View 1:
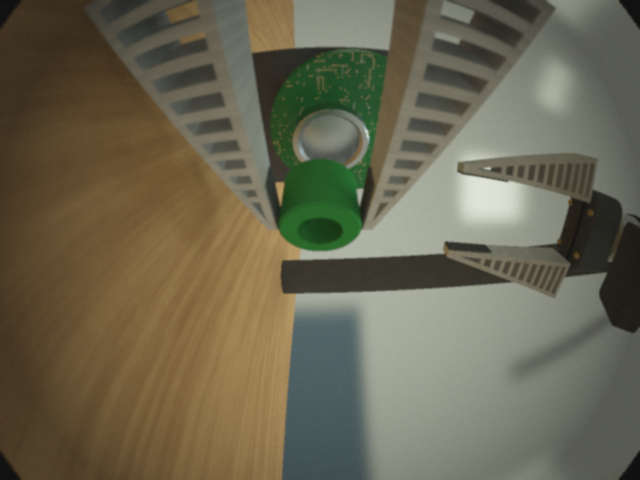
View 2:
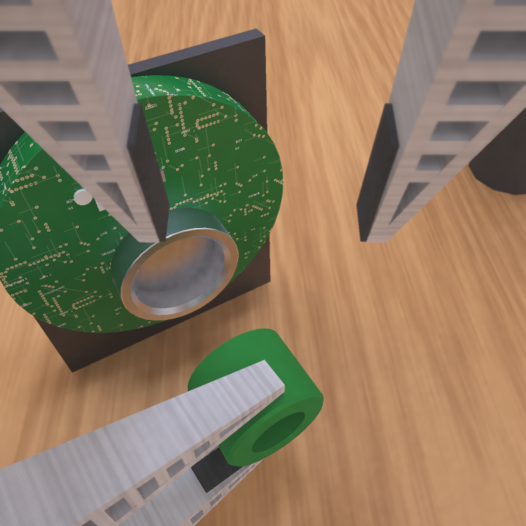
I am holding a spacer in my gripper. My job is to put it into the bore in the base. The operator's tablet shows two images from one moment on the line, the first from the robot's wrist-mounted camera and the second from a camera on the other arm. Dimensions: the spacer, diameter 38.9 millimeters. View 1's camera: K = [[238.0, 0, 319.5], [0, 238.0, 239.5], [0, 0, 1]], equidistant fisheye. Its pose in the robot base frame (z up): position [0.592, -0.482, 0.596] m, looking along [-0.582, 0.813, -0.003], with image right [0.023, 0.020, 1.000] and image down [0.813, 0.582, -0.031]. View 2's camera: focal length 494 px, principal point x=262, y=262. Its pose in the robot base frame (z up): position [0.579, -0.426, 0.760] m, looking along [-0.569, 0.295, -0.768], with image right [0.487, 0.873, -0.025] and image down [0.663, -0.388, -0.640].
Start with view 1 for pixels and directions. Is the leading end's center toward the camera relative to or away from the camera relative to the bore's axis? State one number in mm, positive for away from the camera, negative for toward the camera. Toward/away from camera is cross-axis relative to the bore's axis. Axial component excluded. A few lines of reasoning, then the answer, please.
View 1: leading end at x=319, y=186, bore at x=330, y=143
View 2: leading end at x=235, y=364, bore at x=183, y=277
Let g be the gap along the axis, d the offset away from view 1's camera, and s the offset to the right in view 1
s ≈ -8.2 mm
In view 1 it looks 22.4 mm out along the axis: 0.52 g + 0.85 d + 0.04 s = 22.4
In view 2 it looks 37.5 mm out along the axis: 0.79 g + 0.08 d - 0.61 s = 37.5
Solving: g = 41.0 mm, d = 1.7 mm
So: 1.7
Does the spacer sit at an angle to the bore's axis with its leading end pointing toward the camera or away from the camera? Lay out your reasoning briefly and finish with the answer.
If it were straight, the spacer would be seen about 42° from end-on
It's seen about 44° from end-on
Its rear end leans 44 - 42 = 2° away from the camera, so its leading end points toward the camera
So: toward
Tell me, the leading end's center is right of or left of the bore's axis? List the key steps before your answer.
Leading end at x=319, y=186, bore at x=330, y=143
Gap along the axis ≈ 41.1 mm
Pushed straight in, it lands at x=318, y=146
Its miss has a component of 12.4 px left
Scale that way ≈ 1.51 px/mm
Offset = 12.4 / 1.51 = 8.2 mm
So: left
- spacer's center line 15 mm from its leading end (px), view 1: x=319, y=207
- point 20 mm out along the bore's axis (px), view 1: x=332, y=161
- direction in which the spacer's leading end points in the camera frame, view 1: [0.00, -0.84, 0.54]
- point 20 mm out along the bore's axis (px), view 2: x=203, y=313
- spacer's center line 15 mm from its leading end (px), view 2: x=256, y=397
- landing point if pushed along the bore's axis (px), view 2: x=190, y=287
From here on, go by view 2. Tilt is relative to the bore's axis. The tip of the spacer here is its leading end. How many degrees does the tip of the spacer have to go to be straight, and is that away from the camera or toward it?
2°, away from the camera
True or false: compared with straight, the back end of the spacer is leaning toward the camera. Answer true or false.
false
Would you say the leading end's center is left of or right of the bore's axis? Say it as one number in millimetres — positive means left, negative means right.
-0.4
